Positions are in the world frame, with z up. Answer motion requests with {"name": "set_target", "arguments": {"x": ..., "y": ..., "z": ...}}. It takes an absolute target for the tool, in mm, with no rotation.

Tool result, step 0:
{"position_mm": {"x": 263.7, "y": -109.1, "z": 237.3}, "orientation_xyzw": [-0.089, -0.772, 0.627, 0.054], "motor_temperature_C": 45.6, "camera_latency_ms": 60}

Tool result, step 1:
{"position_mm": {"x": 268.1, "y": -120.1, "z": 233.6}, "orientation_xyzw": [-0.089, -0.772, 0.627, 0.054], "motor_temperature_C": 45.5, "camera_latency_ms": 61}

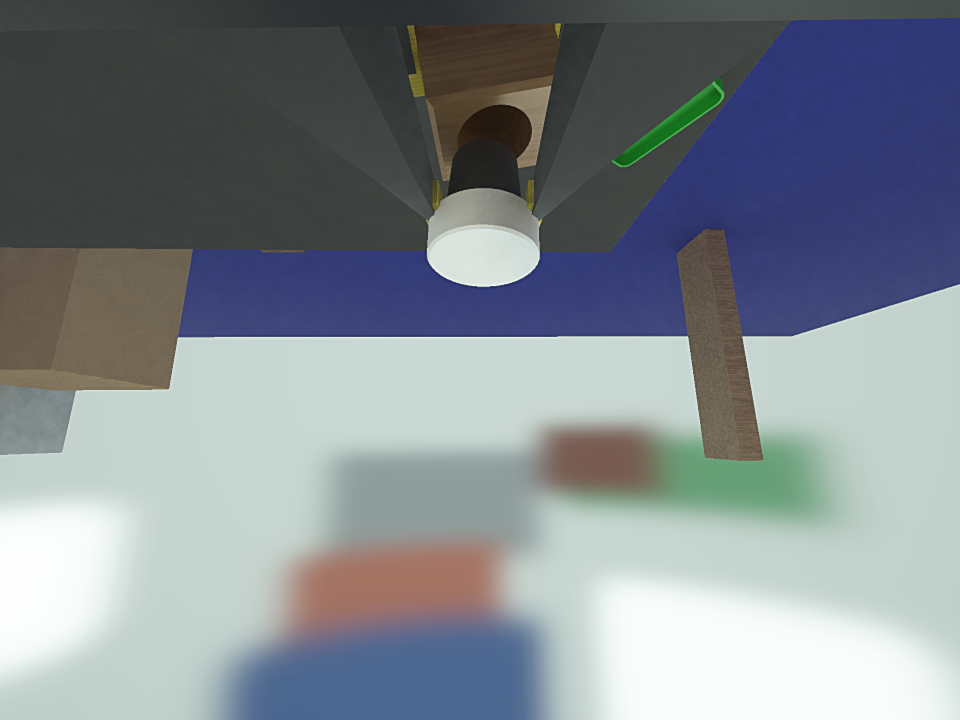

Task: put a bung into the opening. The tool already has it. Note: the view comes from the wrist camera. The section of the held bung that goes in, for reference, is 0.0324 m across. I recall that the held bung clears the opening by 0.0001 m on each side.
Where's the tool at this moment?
{"x": 268.1, "y": -120.1, "z": 233.6}

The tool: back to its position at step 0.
{"name": "set_target", "arguments": {"x": 263.7, "y": -109.1, "z": 237.3}}
